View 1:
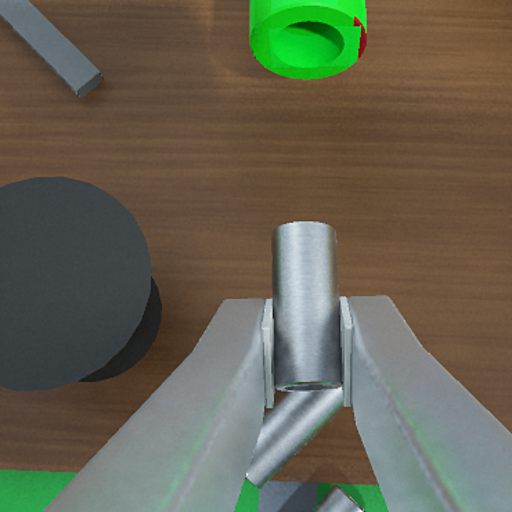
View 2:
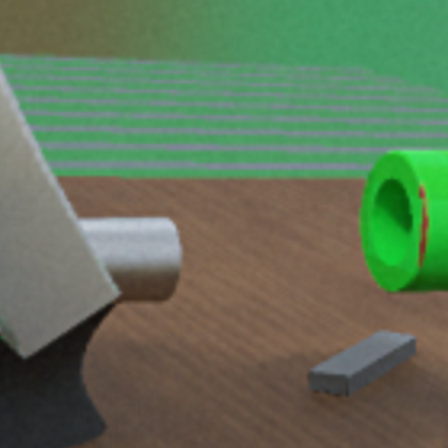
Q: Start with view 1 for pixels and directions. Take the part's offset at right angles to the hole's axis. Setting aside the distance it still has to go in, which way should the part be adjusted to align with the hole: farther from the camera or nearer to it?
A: Nearer
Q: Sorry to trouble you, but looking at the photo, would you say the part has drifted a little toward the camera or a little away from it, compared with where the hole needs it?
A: away
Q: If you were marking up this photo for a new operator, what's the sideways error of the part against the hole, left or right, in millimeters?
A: Left, 1.7 mm
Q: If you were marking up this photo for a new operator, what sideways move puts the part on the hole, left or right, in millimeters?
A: Right, 1.7 mm
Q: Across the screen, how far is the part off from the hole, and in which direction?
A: 1.7 mm to the left
